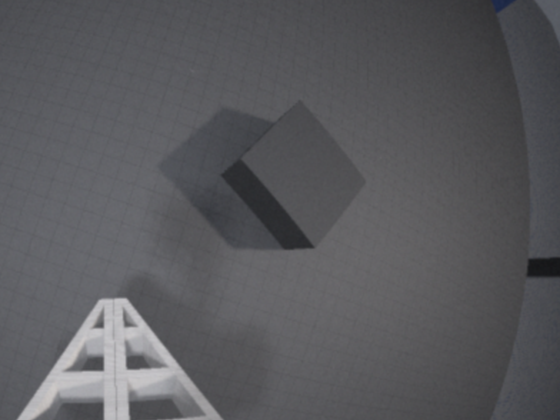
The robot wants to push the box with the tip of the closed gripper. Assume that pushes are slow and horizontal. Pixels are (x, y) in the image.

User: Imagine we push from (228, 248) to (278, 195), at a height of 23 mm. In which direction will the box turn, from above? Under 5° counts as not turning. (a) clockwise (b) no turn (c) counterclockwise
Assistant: b
